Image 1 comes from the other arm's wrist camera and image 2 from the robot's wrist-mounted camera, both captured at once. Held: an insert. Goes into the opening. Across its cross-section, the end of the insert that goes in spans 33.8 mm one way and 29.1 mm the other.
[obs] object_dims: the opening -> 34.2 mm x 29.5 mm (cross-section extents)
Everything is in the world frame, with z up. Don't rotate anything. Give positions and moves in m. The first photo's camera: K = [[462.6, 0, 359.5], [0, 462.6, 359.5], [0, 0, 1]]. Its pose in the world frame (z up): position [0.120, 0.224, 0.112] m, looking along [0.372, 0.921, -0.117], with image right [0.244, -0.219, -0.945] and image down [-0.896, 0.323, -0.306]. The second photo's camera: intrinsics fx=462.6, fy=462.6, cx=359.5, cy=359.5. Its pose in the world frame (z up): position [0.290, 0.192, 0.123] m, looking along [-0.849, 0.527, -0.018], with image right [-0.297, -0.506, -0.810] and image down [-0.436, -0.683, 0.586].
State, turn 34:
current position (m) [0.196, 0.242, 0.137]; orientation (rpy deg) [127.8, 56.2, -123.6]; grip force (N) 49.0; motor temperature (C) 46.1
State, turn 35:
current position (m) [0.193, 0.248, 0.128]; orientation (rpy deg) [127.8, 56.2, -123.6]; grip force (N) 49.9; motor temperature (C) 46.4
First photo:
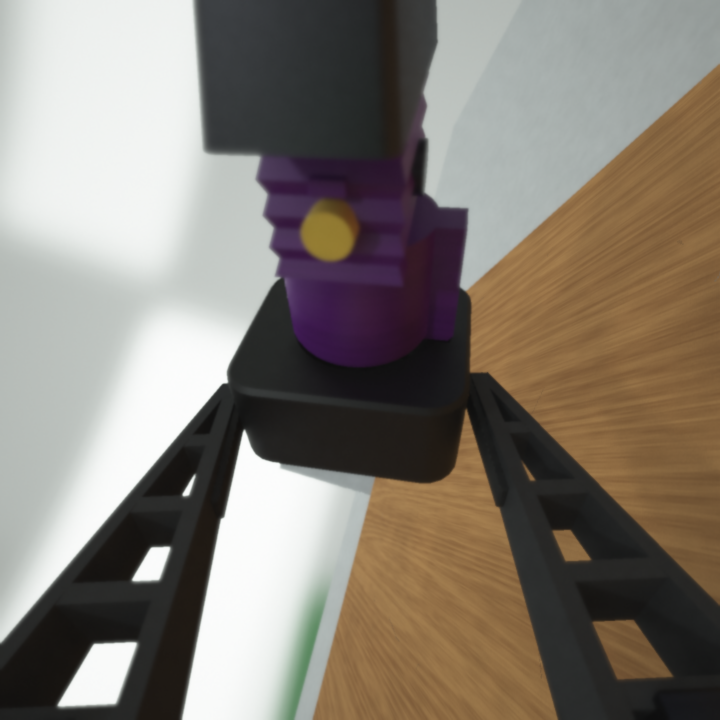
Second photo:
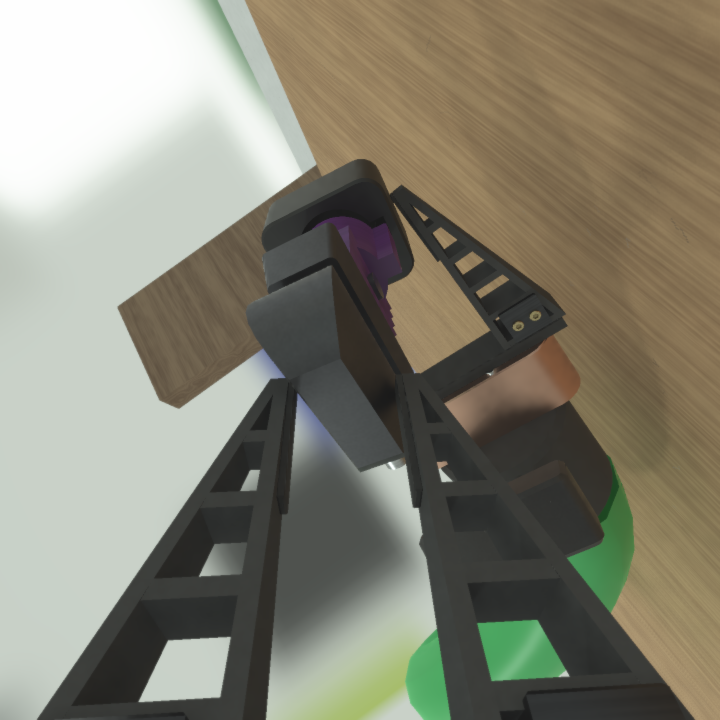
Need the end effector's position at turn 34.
[0.196, 0.242, 0.137]
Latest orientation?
[127.8, 56.2, -123.6]
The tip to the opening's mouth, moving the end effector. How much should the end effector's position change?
[0.001, 0.002, 0.000]
